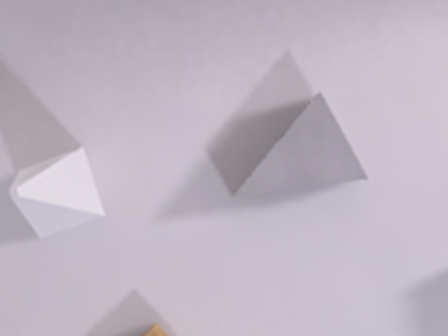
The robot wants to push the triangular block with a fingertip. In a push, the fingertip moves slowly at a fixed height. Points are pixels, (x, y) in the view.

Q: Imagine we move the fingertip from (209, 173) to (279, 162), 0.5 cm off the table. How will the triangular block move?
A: It slides, and turns counterclockwise by about 25° (seen from above).
